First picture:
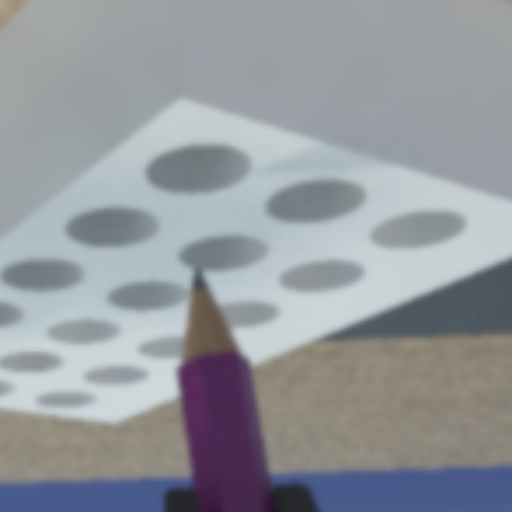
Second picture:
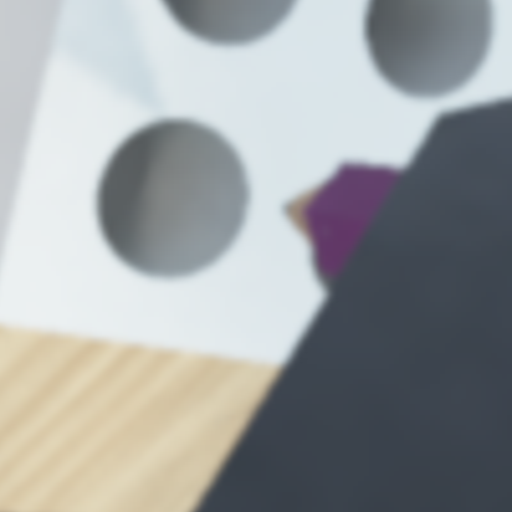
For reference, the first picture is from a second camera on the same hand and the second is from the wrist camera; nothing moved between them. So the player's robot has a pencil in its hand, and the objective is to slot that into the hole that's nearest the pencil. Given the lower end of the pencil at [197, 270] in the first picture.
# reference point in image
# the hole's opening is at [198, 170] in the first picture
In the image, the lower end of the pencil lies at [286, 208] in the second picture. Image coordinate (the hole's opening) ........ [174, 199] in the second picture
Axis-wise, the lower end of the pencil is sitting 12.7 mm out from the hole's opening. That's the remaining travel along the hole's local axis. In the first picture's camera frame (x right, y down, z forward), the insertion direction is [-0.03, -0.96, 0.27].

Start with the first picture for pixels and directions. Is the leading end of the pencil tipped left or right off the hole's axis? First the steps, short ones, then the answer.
Leading end at [197, 270]
30 mm back along its center line: [232, 483]
If it were straight, that would be at [210, 485]
The difference has a component of 21.5 px right
At about 7.76 px/mm, that's 21.5 / 7.76 = 2.8 mm
Its back end leans asin(2.8 / 30) = 5° that way, so its leading end points left
Final answer: left
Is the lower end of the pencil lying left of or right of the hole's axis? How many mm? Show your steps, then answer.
Leading end at [197, 270], hole at [198, 170]
Gap along the axis ≈ 12.7 mm
Pushed straight in, it lands at [191, 186]
Its miss has a component of 7.6 px left
Scale that way ≈ 7.29 px/mm
Offset = 7.6 / 7.29 = 1.0 mm
Final answer: left, 1.0 mm
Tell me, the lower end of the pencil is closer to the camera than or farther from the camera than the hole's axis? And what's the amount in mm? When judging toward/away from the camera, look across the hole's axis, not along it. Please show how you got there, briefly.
The first picture: leading end at [197, 270], hole at [198, 170]
The second picture: leading end at [286, 208], hole at [174, 199]
Let g be the gap along the axis, d the offset away from the first picture's camera, and s the offset to the right in the first picture
s ≈ -1.0 mm
In the first picture it looks 13.4 mm out along the axis: 0.89 g + 0.45 d = 13.4
In the second picture it looks -2.8 mm across the axis (down is positive): -0.75 d - 0.66 s = -2.8
Solving: g = 12.7 mm, d = 4.6 mm
Final answer: farther, 4.6 mm
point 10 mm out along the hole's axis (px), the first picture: [202, 237]
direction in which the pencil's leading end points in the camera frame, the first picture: [-0.12, -0.96, 0.27]
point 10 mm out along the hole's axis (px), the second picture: [221, 218]
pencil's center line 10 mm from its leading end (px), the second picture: [340, 218]
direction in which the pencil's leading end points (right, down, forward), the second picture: [-0.54, -0.10, 0.84]
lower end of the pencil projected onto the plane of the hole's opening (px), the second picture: [223, 185]
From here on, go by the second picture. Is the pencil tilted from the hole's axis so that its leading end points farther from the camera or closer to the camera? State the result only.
farther
